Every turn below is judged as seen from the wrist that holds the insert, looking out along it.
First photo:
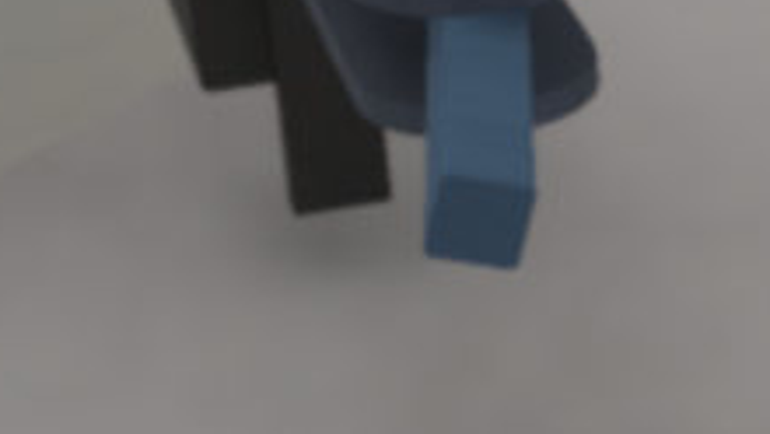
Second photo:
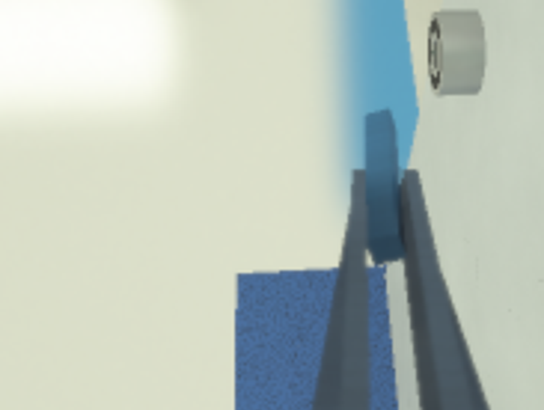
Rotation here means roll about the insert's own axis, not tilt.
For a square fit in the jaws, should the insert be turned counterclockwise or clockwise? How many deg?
clockwise, 17.0°

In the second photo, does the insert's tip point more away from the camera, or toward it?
away

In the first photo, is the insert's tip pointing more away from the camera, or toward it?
toward
